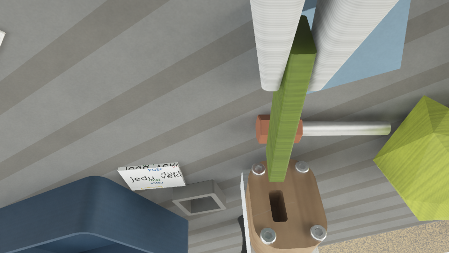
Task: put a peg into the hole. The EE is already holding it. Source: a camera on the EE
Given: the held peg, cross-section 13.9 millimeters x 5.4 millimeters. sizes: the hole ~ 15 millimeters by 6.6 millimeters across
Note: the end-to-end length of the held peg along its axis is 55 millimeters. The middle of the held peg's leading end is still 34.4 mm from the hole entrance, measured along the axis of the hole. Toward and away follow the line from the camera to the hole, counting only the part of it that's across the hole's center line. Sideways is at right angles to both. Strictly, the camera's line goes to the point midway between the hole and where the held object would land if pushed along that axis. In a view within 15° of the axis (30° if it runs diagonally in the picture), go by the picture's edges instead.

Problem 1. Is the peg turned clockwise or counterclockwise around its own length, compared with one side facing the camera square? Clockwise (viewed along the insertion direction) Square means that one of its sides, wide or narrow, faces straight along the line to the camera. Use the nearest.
counterclockwise
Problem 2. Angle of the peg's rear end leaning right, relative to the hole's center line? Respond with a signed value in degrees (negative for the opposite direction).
-3
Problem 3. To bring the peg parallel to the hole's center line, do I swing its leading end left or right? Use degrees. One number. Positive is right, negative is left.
-3
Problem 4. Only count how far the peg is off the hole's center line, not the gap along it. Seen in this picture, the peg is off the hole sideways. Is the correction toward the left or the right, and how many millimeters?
Toward the right, 6.0 mm
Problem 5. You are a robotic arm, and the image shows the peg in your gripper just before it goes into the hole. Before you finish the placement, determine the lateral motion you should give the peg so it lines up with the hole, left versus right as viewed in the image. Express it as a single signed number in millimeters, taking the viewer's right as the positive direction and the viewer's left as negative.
+6.0 mm
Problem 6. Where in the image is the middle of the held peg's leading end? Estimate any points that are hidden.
(274, 164)
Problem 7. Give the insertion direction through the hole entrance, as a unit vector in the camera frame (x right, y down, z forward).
[-0.01, 0.60, 0.80]
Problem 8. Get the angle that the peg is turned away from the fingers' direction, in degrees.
2
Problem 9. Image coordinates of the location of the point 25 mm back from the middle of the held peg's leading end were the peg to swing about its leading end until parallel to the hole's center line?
(286, 122)
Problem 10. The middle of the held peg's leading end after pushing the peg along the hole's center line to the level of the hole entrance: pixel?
(264, 203)
